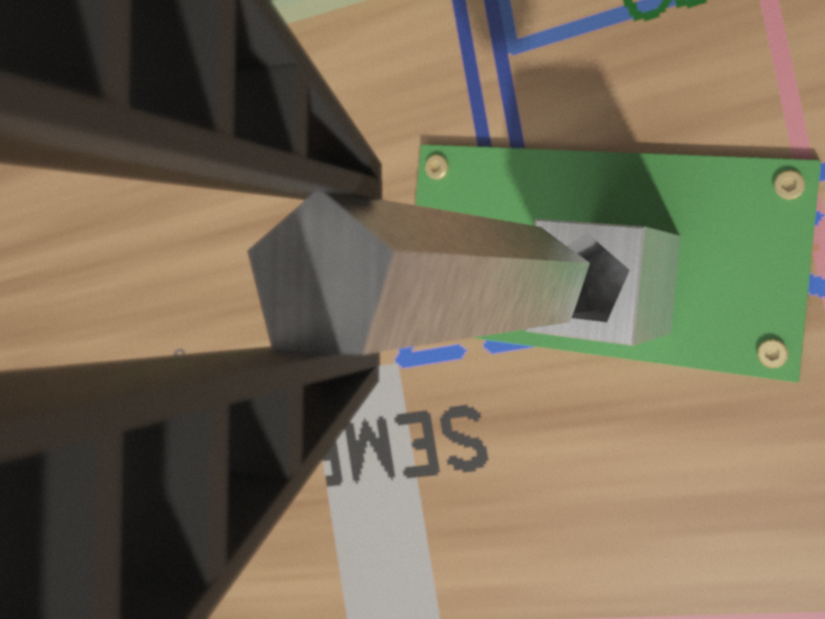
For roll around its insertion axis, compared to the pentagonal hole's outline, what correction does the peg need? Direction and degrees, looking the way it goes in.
Clockwise 5°
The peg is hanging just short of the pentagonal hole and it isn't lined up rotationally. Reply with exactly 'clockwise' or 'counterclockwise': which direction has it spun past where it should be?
counterclockwise
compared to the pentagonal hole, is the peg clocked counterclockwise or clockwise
counterclockwise
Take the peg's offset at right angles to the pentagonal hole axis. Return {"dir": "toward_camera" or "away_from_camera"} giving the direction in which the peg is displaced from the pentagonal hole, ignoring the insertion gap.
{"dir": "away_from_camera"}
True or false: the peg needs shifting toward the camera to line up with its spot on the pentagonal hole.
True
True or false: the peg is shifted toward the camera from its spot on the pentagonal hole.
False
